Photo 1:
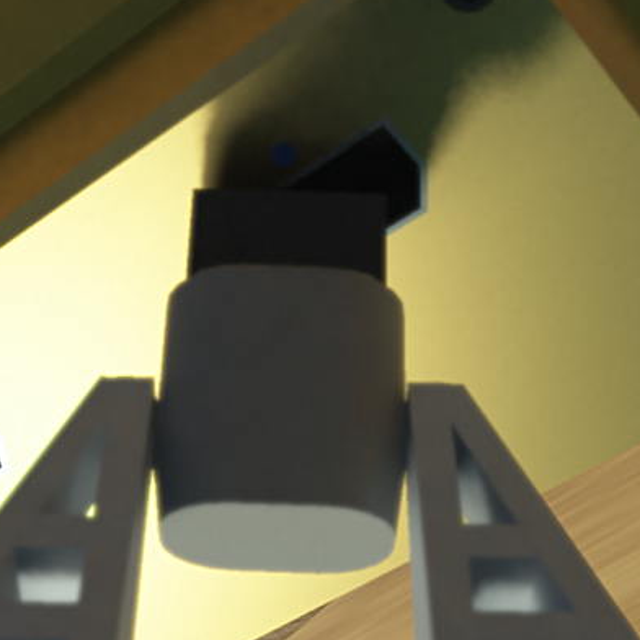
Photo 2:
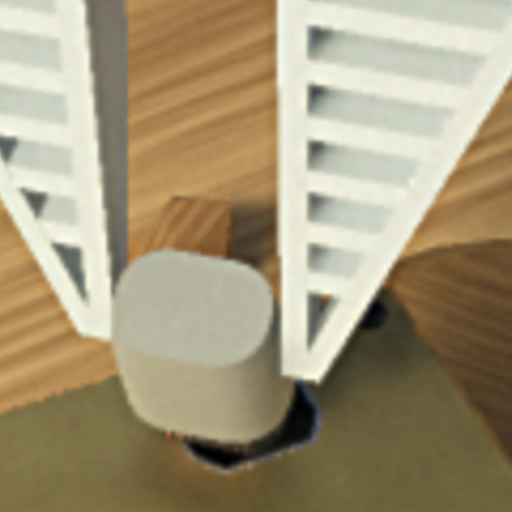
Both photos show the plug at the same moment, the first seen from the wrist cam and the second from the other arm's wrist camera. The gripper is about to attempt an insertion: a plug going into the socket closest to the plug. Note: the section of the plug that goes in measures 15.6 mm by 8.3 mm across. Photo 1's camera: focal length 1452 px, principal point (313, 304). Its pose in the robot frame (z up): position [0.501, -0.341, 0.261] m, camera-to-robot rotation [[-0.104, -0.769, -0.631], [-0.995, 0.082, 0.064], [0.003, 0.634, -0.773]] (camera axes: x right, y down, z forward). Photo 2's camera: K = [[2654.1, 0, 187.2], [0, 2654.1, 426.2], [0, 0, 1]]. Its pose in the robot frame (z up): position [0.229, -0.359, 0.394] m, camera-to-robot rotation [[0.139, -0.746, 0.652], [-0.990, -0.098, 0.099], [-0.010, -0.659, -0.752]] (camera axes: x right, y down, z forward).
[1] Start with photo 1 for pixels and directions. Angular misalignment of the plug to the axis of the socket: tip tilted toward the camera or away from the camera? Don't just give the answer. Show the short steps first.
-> Tip at (288, 219)
20 mm back along its center line: (280, 435)
If it were straight, that would be at (285, 382)
The difference has a component of 62.8 px away from the camera
At about 9.87 px/mm, that's 62.8 / 9.87 = 6.4 mm
Its back end leans asin(6.4 / 20) = 19° that way, so its tip points toward the camera
Final answer: toward
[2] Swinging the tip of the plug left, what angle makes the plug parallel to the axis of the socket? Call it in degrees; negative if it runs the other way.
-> 2
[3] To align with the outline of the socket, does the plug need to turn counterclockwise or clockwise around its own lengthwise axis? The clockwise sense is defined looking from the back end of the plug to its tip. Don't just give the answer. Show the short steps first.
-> Across its tip, its midline runs from (194, 216) to (382, 222)
Matched to the socket, that would run from (218, 250) to (364, 185)
So it's rolled about 40° clockwise
Final answer: counterclockwise
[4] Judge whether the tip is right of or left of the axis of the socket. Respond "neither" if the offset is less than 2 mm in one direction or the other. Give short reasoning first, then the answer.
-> Tip at (288, 219), socket at (337, 208)
Gap along the axis ≈ 1.5 mm
Pushed straight in, it lands at (288, 208)
Its miss has a component of 48.5 px left
Scale that way ≈ 11.96 px/mm
Offset = 48.5 / 11.96 = 4.1 mm
Final answer: left
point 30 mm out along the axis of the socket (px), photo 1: (344, 468)
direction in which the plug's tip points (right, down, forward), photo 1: [0.02, -0.85, 0.53]
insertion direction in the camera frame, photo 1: [0.00, -0.63, 0.77]
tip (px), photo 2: (218, 414)
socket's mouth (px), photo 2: (252, 429)
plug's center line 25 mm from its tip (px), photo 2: (195, 321)
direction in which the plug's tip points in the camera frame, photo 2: [0.11, 0.40, 0.91]
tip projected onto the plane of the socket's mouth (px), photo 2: (218, 423)
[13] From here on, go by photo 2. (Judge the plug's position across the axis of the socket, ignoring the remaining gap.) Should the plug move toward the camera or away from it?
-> toward
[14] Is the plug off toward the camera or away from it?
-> away
